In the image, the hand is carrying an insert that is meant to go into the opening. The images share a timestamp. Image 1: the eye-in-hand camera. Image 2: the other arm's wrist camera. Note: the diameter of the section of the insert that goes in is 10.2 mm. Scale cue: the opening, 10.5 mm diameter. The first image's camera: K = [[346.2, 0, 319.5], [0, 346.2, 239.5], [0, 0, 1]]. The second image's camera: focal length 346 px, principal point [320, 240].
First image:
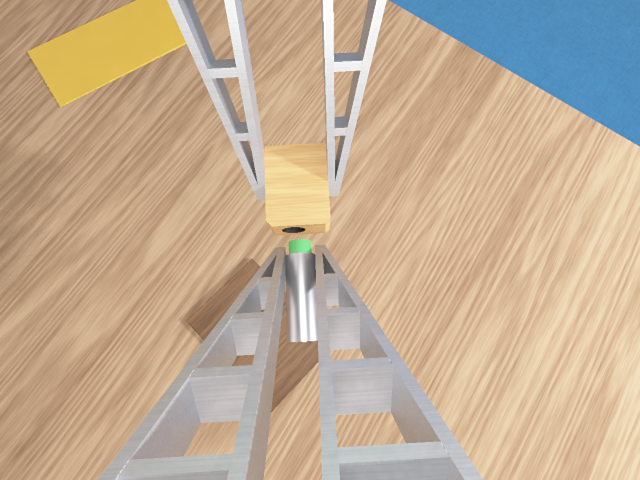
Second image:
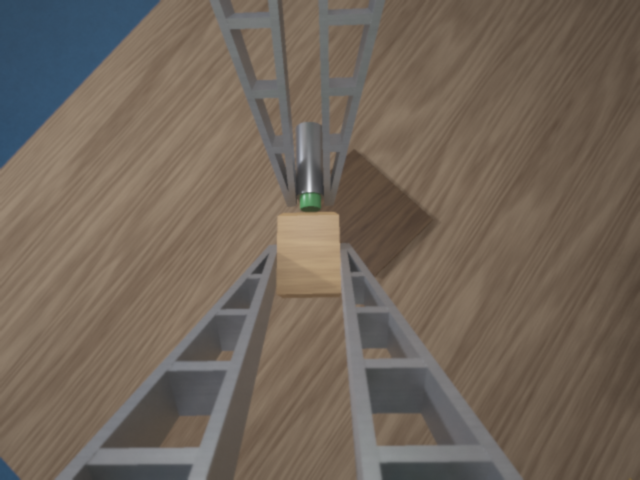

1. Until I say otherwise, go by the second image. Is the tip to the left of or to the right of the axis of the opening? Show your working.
Tip at [310, 209], opening at [315, 217]
Gap along the axis ≈ 4.9 mm
Pushed straight in, it lands at [310, 219]
Its miss has a component of 4.7 px to the left
Scale that way ≈ 2.12 px/mm
Offset = 4.7 / 2.12 = 2.2 mm
=> left
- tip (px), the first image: [299, 241]
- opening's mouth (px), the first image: [293, 230]
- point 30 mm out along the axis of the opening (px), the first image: [296, 298]
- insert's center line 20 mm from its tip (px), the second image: [310, 170]
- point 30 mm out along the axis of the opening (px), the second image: [314, 159]
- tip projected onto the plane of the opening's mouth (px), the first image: [299, 231]
